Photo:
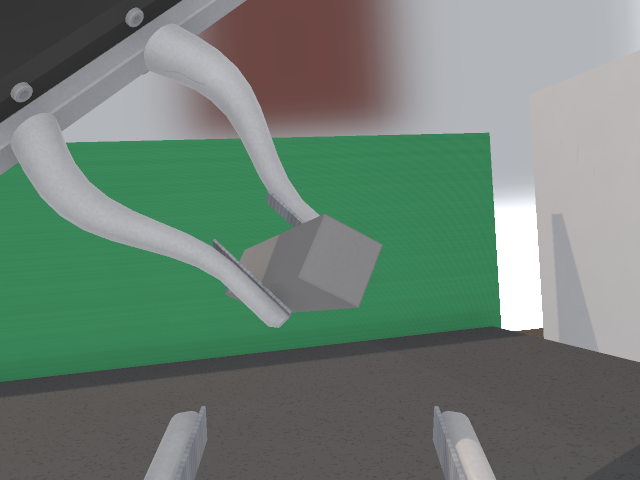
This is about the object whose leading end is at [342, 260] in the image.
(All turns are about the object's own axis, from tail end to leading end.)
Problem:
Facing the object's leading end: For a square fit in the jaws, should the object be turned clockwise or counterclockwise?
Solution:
Clockwise
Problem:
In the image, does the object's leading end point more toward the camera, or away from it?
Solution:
Toward
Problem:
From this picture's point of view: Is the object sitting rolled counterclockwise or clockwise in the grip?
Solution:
Counterclockwise
